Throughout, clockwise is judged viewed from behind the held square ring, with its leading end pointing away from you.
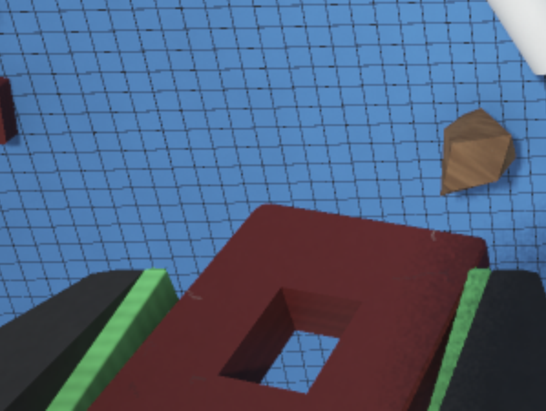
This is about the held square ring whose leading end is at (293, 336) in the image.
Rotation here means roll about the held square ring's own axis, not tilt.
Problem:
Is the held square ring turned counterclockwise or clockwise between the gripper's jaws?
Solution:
Counterclockwise
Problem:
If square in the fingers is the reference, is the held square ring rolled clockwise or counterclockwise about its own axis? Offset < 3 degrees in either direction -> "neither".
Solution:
Counterclockwise
